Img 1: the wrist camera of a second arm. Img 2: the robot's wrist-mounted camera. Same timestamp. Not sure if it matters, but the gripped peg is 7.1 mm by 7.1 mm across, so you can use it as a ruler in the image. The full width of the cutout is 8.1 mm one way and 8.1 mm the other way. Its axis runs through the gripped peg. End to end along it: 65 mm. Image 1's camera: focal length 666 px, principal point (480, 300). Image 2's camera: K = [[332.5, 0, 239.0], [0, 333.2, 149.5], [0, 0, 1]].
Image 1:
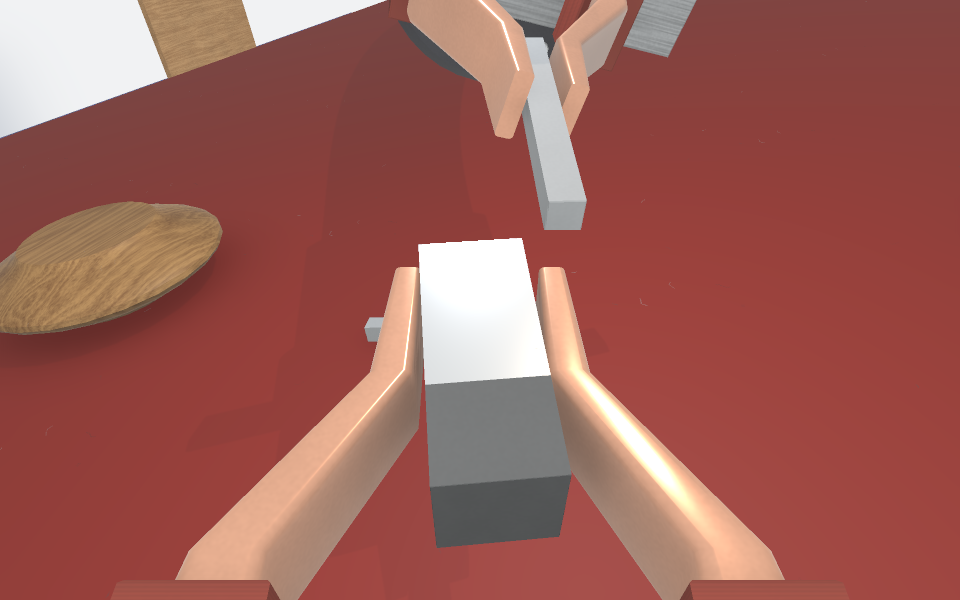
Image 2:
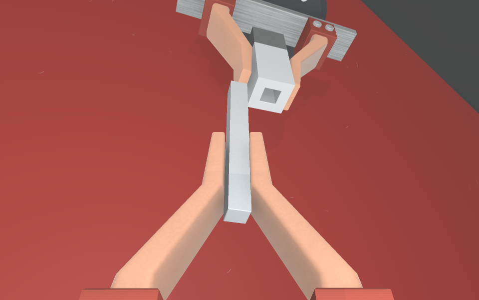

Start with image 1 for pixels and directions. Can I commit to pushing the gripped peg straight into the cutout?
No. Swing the gripped peg's tail end 2 degrees left, pivoting on its tip. Roll it 2 degrees clockwise, as seen from its tail end. Shift the gripped peg 19.4 mm left and 2.9 mm to the far side. Then push it straight in.
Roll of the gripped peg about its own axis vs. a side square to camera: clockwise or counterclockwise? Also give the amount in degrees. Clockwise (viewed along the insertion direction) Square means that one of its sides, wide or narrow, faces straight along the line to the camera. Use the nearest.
counterclockwise, 17 degrees
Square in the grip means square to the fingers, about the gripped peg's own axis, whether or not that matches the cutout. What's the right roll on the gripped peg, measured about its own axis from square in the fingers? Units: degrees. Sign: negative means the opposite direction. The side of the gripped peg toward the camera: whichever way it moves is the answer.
-13
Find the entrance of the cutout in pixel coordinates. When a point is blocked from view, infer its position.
(470, 278)
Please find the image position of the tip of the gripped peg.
(565, 216)
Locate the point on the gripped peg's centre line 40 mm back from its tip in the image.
(539, 102)
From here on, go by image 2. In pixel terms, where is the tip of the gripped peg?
(237, 88)
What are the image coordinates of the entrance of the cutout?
(270, 96)
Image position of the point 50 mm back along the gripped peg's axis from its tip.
(237, 178)
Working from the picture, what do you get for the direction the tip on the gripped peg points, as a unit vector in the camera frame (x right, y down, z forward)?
[0.00, -0.72, 0.69]
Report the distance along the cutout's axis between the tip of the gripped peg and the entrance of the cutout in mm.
8.3 mm
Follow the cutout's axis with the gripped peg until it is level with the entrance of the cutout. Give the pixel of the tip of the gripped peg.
(236, 77)
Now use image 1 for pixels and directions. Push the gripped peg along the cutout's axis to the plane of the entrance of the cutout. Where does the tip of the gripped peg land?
(573, 245)
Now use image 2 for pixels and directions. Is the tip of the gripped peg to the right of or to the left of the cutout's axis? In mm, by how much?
left, 14.7 mm
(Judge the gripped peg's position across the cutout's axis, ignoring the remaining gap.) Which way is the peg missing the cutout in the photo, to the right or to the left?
It's missing it to the left.
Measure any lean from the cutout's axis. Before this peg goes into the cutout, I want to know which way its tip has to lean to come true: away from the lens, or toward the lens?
Toward the lens
